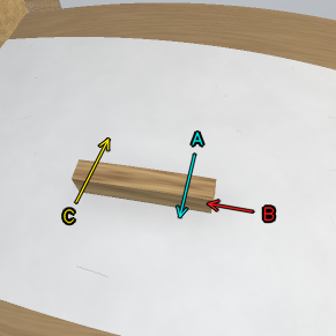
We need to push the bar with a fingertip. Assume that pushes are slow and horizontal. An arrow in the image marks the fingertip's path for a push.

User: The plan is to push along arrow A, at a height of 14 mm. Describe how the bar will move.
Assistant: It slides, and turns clockwise by about 35° (seen from above).
